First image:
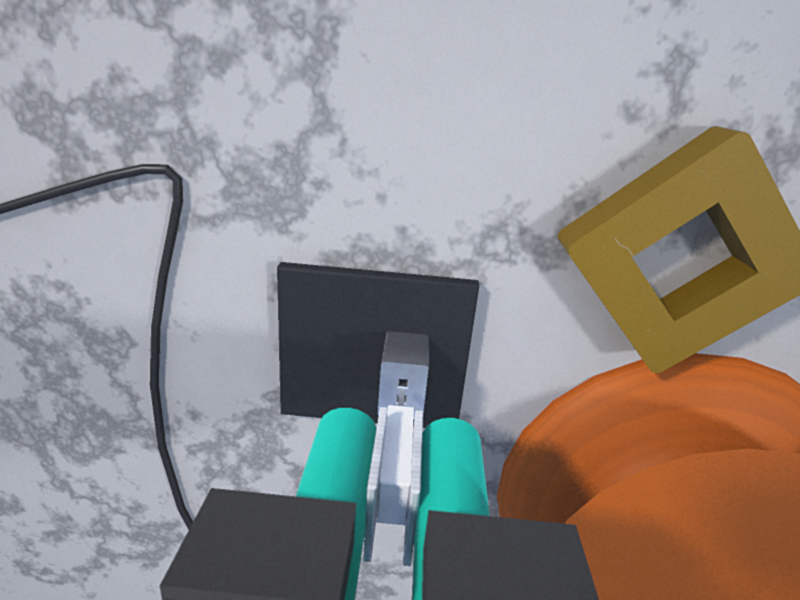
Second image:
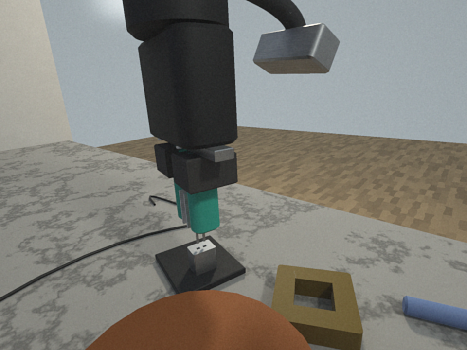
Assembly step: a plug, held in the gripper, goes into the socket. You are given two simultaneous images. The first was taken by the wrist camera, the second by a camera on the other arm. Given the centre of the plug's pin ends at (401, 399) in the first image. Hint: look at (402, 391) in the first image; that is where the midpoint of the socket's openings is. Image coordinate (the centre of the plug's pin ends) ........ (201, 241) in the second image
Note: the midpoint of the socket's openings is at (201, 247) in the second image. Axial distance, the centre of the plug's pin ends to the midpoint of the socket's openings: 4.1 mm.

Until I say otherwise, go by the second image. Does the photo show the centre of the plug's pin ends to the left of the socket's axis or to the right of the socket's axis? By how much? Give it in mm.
Right, 0.2 mm
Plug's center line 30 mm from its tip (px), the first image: (394, 482)
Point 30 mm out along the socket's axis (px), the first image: (395, 469)
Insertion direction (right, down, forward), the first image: [0.05, -0.42, 0.91]
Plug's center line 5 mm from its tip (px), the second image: (200, 235)
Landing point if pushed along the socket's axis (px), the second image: (201, 246)
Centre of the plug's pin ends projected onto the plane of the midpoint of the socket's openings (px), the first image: (402, 390)
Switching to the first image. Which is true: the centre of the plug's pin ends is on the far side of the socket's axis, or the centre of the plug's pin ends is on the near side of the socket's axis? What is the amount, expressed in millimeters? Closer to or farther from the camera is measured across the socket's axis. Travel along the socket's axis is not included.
Near side, 0.2 mm
